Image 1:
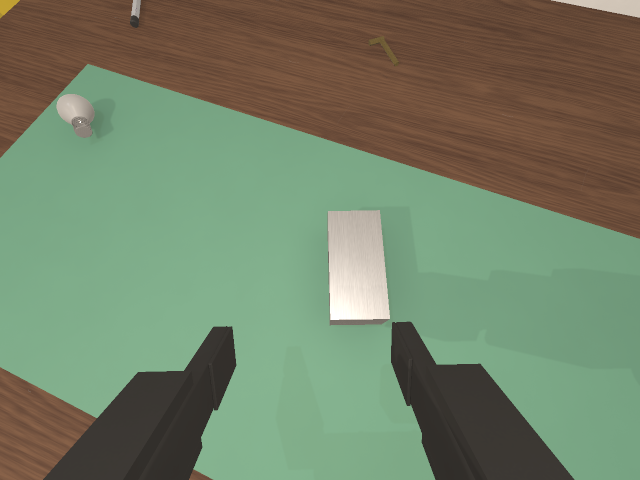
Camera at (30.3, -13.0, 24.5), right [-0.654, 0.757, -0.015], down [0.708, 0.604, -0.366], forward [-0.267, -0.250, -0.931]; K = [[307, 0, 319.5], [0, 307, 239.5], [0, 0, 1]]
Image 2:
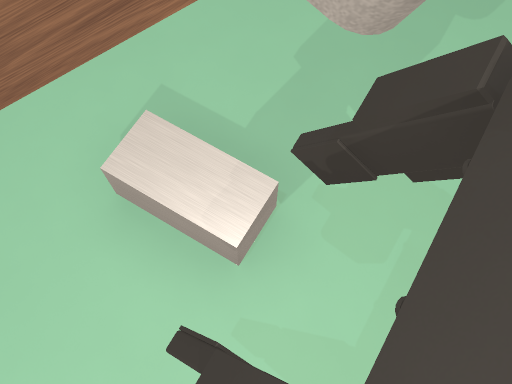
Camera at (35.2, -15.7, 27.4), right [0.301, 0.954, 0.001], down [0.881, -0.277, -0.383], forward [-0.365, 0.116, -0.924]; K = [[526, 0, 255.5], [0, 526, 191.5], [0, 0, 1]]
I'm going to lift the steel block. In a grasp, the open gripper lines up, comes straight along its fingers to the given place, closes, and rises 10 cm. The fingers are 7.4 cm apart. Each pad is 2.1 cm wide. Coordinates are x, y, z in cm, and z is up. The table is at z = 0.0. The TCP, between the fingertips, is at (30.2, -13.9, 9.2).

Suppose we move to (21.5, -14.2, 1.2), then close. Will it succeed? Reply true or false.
false

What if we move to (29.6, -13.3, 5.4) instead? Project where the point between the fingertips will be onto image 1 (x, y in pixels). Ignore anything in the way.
(330, 346)
